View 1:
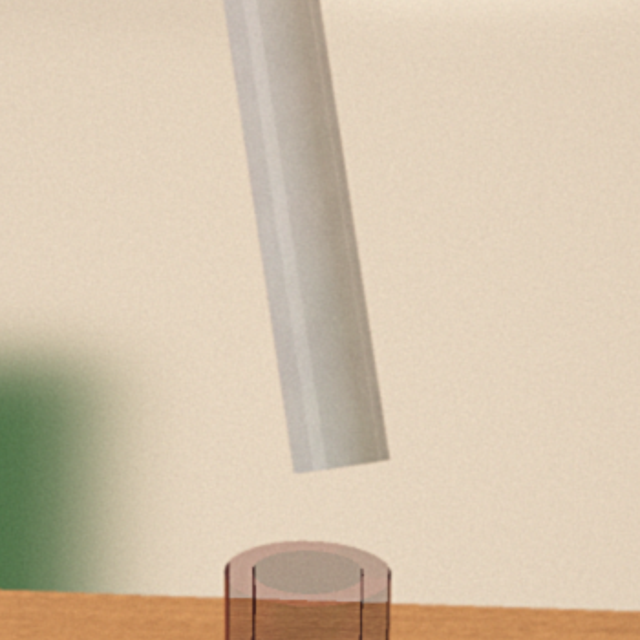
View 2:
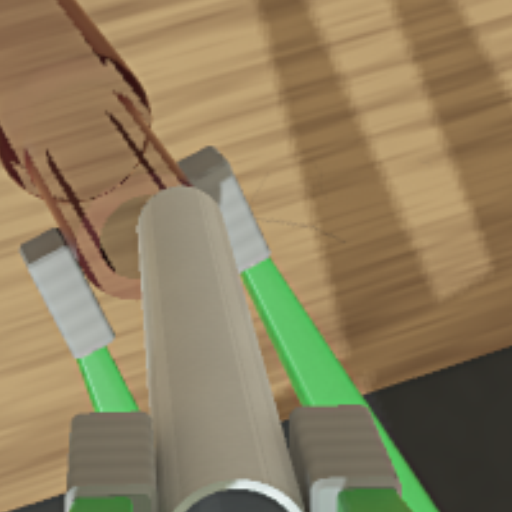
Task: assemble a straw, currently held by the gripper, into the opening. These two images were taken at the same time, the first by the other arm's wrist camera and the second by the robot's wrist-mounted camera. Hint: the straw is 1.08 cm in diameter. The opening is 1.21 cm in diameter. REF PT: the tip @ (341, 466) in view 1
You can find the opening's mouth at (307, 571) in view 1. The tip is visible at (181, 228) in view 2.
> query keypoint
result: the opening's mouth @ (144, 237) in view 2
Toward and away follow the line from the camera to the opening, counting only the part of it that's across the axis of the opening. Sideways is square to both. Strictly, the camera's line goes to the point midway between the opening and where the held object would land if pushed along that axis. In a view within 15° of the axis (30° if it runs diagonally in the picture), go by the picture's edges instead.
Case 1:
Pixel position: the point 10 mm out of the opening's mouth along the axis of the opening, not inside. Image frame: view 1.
(309, 484)

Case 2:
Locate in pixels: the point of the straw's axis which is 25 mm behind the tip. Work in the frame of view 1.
(308, 243)

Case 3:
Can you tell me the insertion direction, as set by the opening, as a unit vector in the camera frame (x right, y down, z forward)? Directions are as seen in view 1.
[0.00, 0.97, 0.26]

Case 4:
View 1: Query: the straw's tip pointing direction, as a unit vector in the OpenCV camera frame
[0.15, 0.99, -0.04]

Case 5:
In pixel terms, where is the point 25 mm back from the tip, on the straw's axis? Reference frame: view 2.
(190, 283)

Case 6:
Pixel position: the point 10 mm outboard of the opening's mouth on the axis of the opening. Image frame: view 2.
(167, 272)

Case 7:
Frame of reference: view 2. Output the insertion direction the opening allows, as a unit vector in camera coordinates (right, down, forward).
[-0.28, -0.34, 0.90]

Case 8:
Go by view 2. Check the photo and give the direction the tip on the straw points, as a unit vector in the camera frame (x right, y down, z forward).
[-0.03, -0.14, 0.99]

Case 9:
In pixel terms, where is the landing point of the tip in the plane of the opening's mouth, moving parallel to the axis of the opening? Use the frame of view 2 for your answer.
(157, 194)

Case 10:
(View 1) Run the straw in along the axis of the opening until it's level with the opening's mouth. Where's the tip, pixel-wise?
(339, 554)

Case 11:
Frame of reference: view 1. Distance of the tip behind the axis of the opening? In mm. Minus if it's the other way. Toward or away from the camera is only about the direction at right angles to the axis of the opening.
5.1

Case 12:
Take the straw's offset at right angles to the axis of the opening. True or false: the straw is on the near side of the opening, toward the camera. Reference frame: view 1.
False

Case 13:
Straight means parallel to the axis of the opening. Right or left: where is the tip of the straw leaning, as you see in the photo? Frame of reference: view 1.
right

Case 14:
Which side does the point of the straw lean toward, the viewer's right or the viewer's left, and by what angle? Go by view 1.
The viewer's right, 10°

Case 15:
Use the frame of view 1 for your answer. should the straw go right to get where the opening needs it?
no

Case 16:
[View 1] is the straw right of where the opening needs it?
yes

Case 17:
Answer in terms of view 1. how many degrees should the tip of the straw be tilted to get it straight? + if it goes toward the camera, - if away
-17°

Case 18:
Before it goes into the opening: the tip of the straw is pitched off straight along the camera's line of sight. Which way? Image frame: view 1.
Toward the lens
